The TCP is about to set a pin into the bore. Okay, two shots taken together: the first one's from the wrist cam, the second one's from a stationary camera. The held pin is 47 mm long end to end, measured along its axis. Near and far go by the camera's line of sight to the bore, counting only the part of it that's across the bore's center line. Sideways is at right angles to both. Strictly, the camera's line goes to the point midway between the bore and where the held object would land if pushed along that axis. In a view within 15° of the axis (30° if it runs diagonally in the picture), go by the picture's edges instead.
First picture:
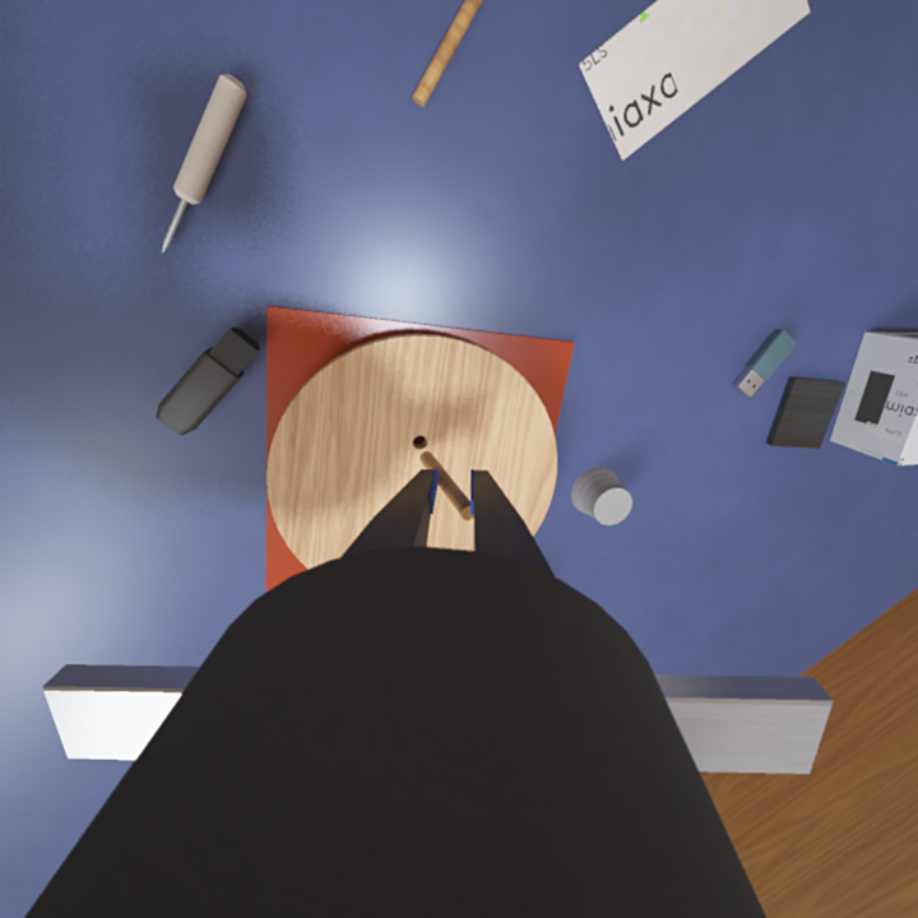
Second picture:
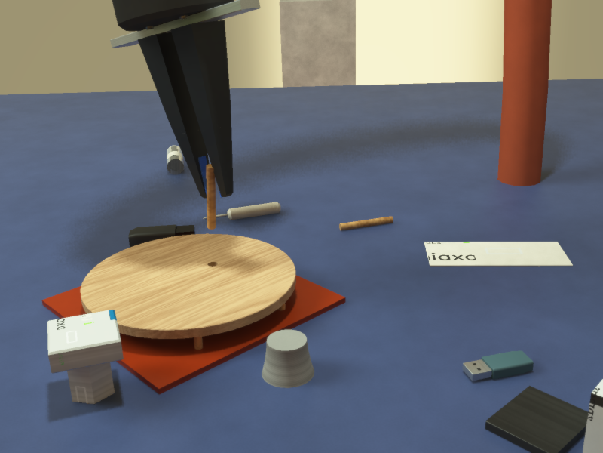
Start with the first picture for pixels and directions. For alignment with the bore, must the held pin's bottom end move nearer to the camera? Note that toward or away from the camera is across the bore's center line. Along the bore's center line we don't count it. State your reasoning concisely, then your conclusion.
The first picture: tip at [426, 457], bore at [420, 442]
The second picture: tip at [211, 227], bore at [212, 264]
Let g be the gap along the axis, d the offset away from the first picture's camera, and s the offset to the right in the first picture
s ≈ -0.1 mm
In the first picture it looks 6.8 mm out along the axis: 0.36 g + 0.93 d = 6.8
In the second picture it looks 25.2 mm out along the axis: 0.91 g - 0.37 d - 0.19 s = 25.2
Solving: g = 26.5 mm, d = -2.9 mm
=> No
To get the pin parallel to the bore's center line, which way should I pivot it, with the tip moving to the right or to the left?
Right
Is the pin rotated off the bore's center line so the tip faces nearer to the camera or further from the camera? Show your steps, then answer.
If it were straight, the pin would be seen about 23° from end-on
It's seen about 31° from end-on
Its tail end leans 31 - 23 = 8° further from the camera, so its tip points nearer to the camera
=> Nearer
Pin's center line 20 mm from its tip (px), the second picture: [211, 201]
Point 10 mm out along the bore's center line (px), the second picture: [211, 250]
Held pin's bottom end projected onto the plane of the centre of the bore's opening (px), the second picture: [214, 262]
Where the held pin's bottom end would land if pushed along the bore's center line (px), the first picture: [417, 437]
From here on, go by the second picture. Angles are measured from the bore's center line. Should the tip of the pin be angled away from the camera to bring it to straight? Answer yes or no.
no
